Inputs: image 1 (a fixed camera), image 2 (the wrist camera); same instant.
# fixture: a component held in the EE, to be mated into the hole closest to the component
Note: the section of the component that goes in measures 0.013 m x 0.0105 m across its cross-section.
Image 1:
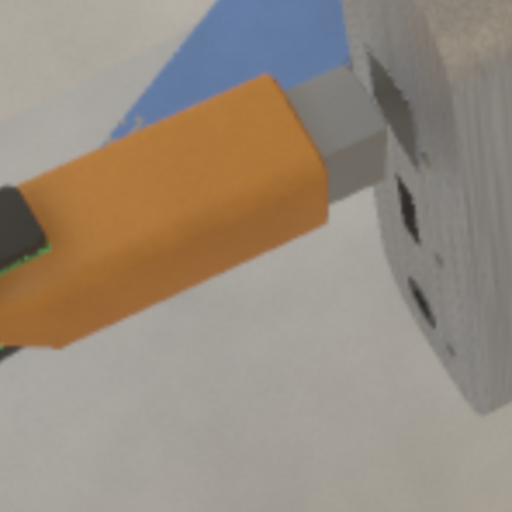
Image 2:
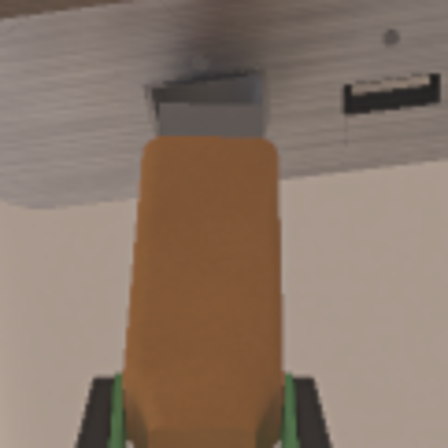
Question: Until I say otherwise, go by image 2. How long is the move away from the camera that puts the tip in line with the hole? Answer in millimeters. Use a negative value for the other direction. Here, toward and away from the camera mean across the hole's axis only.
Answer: 0

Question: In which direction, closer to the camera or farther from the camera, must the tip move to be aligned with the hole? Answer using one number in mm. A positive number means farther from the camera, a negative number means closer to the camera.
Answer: 0

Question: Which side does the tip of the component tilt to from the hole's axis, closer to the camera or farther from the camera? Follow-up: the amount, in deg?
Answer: 0°

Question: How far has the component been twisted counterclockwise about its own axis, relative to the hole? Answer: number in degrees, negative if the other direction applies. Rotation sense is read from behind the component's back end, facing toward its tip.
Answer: -8

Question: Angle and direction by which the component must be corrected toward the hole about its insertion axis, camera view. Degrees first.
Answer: 8° counterclockwise
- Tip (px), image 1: (366, 117)
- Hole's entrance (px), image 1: (393, 107)
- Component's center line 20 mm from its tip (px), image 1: (215, 187)
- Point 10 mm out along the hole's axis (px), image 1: (319, 143)
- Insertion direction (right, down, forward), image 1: [0.86, -0.47, 0.18]
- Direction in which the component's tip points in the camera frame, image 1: [0.86, -0.45, 0.23]
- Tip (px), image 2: (211, 137)
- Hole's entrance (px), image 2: (210, 118)
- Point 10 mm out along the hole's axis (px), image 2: (212, 169)
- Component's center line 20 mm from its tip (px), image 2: (208, 246)
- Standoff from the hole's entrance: 3 mm
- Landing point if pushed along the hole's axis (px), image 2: (210, 120)
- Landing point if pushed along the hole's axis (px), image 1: (392, 105)
